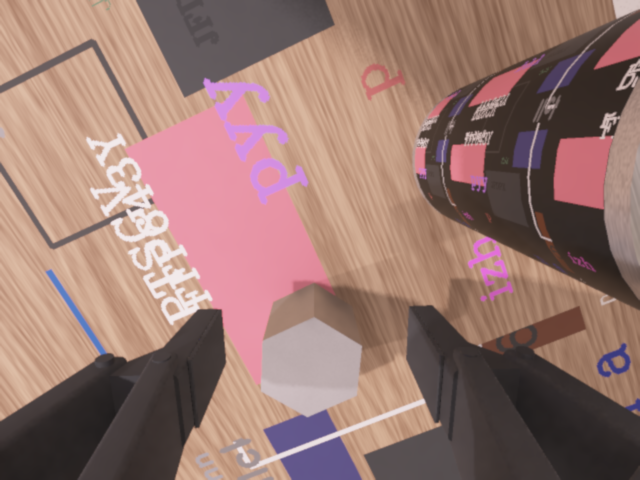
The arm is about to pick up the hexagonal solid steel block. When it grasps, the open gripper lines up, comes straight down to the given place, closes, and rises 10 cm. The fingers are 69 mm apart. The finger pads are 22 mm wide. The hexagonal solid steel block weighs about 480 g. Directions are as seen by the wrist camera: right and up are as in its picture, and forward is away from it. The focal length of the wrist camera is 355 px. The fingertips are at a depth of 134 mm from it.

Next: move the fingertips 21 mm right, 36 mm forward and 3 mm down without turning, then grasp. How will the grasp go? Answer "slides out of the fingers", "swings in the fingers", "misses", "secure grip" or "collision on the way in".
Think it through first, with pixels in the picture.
Open fingertips: (289, 322) and (432, 319)
Their height above the table: 19 mm
Way in: a finger hits the hexagonal solid steel block at (284, 330).
Answer: collision on the way in

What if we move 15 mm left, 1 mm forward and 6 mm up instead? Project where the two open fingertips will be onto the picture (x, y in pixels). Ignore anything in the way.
(185, 320) and (367, 317)

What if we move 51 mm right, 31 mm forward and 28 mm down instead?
(353, 378) and (501, 375)
